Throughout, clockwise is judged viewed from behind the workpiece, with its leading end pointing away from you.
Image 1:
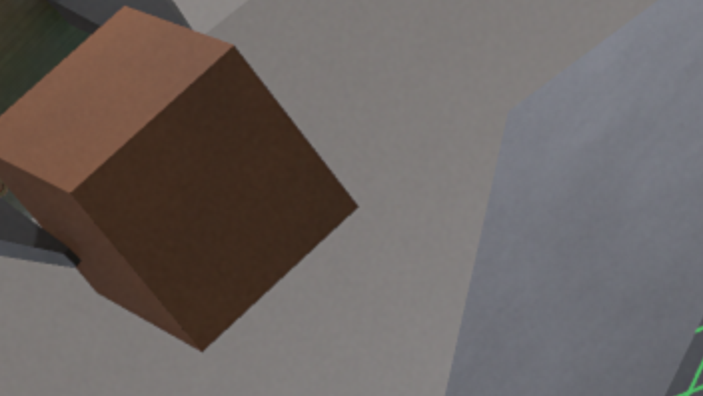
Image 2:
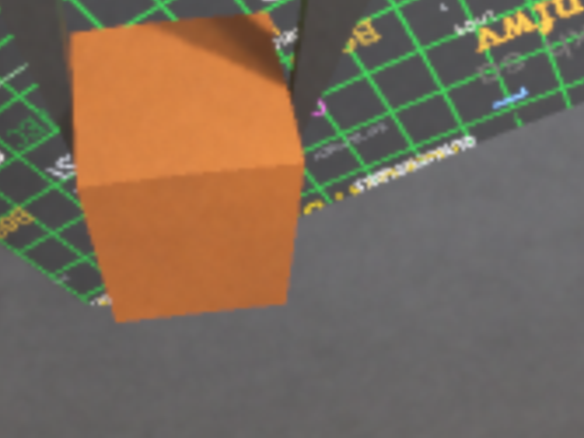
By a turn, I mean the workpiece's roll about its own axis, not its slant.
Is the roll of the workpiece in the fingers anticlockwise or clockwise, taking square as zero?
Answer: anticlockwise
